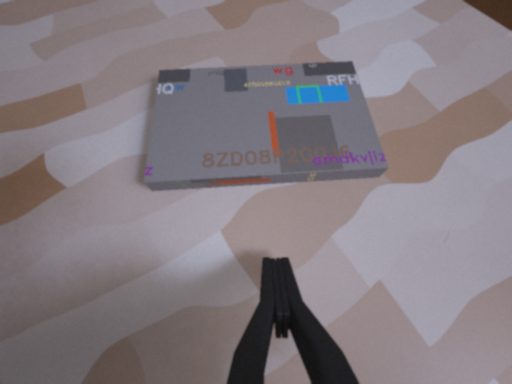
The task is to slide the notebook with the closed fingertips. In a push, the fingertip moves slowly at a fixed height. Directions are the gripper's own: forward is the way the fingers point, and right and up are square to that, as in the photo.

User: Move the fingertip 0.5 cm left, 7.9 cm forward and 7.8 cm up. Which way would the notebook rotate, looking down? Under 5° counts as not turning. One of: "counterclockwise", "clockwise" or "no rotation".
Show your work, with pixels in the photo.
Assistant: The push goes from [275, 267] to [261, 100].
In the photo, it goes mostly up.
The center of mass is at [261, 120].
The push's line passes through the center of mass.
Pushing up, through the center of mass, slides it with almost no turn.
Answer: no rotation
